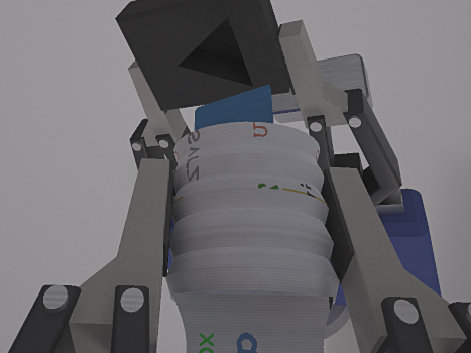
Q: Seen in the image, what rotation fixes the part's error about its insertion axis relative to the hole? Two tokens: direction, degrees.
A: anticlockwise 19

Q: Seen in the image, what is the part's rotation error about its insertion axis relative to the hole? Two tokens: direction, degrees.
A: clockwise 19

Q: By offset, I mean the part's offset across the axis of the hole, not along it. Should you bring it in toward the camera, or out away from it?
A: Out away from it

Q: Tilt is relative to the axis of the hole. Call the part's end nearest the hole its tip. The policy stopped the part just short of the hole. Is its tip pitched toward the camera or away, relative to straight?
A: Its tip is pitched toward the camera.

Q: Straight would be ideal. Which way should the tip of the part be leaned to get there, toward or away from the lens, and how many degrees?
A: Away from the lens, 19°

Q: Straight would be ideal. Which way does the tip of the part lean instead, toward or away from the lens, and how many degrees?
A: Toward the lens, 19°

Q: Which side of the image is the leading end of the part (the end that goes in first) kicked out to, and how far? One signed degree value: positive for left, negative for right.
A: 16°

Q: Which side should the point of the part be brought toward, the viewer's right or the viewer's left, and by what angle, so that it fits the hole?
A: The viewer's right, 16°

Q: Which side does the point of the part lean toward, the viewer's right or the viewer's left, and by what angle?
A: The viewer's left, 16°

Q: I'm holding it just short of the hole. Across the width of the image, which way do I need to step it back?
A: To the left.
